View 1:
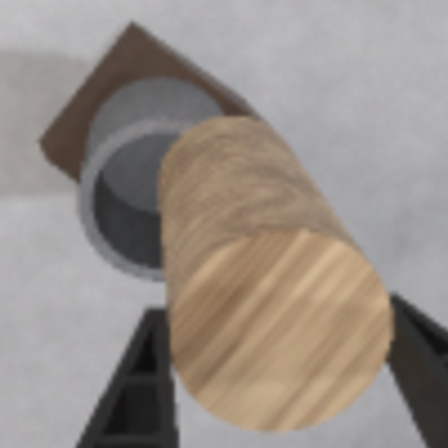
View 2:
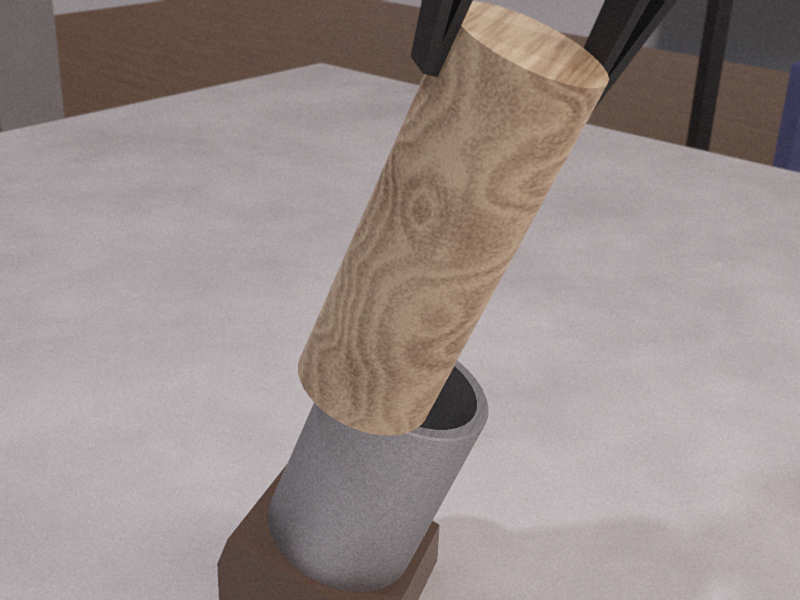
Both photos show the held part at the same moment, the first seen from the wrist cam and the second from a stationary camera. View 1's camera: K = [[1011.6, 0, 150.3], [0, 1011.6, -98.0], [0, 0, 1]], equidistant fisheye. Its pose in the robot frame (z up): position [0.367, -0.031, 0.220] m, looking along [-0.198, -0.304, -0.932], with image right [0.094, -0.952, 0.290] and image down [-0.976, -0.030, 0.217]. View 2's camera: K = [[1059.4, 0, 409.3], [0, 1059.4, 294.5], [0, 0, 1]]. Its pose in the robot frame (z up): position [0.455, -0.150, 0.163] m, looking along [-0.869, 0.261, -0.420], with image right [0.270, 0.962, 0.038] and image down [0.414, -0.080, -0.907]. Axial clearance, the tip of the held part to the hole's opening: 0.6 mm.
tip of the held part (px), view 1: (229, 184)
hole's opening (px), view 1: (165, 202)
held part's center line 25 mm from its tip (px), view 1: (242, 220)
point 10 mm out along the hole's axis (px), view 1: (166, 217)
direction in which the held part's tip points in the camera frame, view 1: [-0.01, 0.03, 1.00]
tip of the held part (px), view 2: (364, 385)
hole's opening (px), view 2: (413, 381)
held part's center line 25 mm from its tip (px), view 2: (411, 287)
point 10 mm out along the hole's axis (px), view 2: (431, 344)
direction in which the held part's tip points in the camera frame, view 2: [-0.38, 0.77, 0.51]
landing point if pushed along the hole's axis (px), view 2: (363, 387)
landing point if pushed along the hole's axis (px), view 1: (229, 183)

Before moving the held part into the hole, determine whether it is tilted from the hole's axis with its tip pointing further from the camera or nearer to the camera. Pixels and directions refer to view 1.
further

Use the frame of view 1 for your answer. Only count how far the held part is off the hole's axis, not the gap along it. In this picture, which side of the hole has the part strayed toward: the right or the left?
It has strayed toward the right.

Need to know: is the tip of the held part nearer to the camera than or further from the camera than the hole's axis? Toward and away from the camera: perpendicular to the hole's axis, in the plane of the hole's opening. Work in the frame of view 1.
nearer

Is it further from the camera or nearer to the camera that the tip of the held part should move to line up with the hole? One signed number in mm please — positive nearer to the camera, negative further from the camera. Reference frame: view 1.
-1.0

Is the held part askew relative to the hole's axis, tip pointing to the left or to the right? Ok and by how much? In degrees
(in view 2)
1° left
